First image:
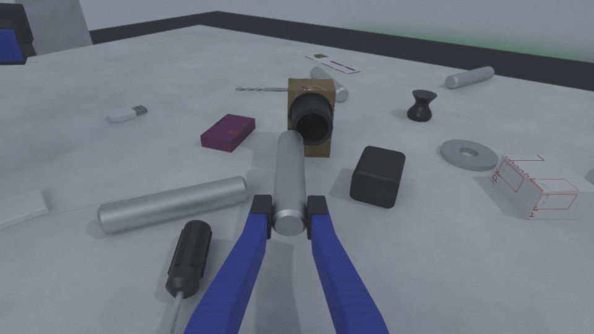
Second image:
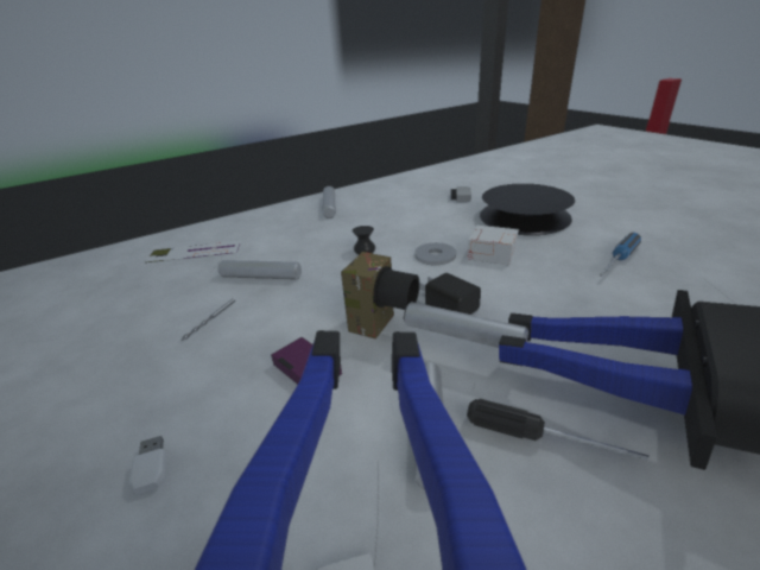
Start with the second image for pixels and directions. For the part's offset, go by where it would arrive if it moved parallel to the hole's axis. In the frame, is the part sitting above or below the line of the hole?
Below
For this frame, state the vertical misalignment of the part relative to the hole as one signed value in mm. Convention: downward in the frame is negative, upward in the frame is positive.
-16 mm
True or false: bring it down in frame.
False
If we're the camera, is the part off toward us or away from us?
toward us
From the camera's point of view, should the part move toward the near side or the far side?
Toward the far side.
